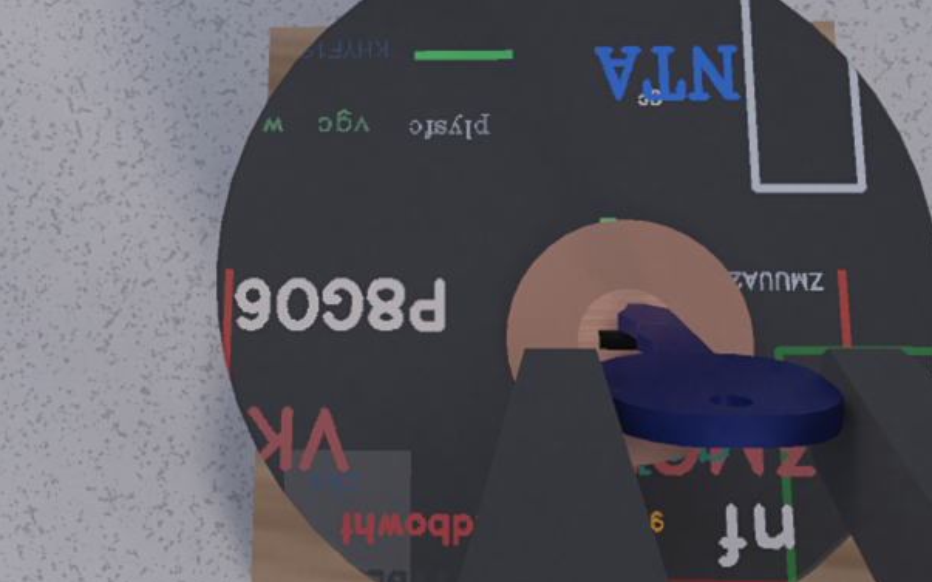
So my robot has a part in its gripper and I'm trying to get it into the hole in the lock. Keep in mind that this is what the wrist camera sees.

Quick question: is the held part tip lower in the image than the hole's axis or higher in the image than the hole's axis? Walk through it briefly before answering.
Tip at [635, 311], hole at [629, 339]
Gap along the axis ≈ 0.5 mm
Pushed straight in, it lands at [634, 311]
Its miss has a component of 28.0 px toward the top of the picture
Scale that way ≈ 7.68 px/mm
Offset = 28.0 / 7.68 = 3.6 mm
=> Higher
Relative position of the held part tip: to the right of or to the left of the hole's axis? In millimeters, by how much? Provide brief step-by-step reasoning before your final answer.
Tip at [635, 311], hole at [629, 339]
Gap along the axis ≈ 0.5 mm
Pushed straight in, it lands at [634, 311]
Its miss has a component of 6.8 px right
Scale that way ≈ 7.74 px/mm
Offset = 6.8 / 7.74 = 0.9 mm
=> Right, 0.9 mm
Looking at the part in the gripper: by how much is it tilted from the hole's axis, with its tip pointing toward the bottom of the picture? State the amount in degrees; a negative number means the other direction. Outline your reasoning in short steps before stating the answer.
Tip at [635, 311]
50 mm back along its center line: [740, 427]
If it were straight, that would be at [704, 246]
The difference has a component of 179.1 px toward the bottom of the picture
At about 10.99 px/mm, that's 179.1 / 10.99 = 16.3 mm
Its tail end leans asin(16.3 / 50) = 19° that way, so its tip points toward the top of the picture
=> -19
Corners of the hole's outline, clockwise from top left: [598, 329], [659, 329], [660, 350], [598, 350]
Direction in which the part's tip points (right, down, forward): [0.00, -0.10, 1.00]
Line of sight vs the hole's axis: 9°
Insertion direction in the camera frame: [0.06, 0.23, 0.97]
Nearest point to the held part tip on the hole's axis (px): [629, 339]
